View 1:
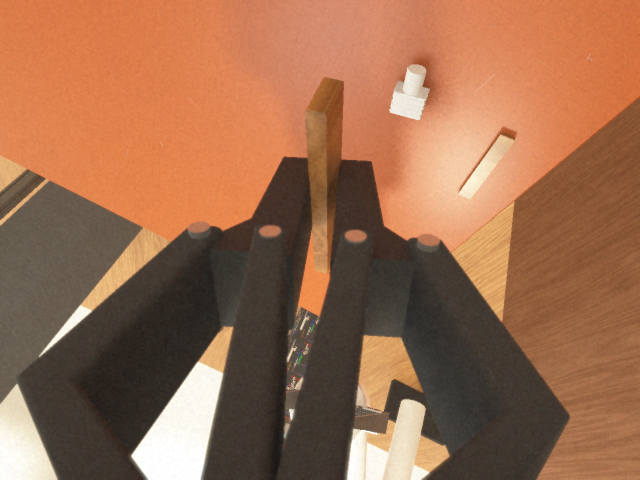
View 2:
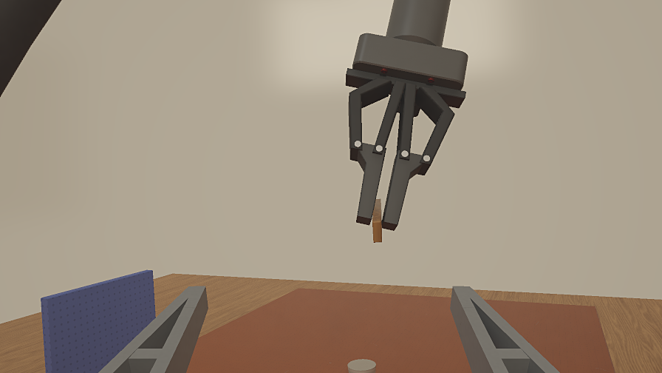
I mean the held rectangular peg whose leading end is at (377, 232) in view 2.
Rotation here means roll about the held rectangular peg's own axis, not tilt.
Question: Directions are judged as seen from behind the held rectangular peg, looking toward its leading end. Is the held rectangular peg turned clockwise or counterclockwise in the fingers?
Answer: Clockwise

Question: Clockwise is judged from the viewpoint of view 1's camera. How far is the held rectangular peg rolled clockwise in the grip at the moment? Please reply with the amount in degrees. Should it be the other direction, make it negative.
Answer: 15

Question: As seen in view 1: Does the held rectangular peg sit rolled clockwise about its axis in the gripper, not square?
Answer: Yes

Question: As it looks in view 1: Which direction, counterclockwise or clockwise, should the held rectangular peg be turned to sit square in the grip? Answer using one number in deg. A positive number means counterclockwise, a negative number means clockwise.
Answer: 15
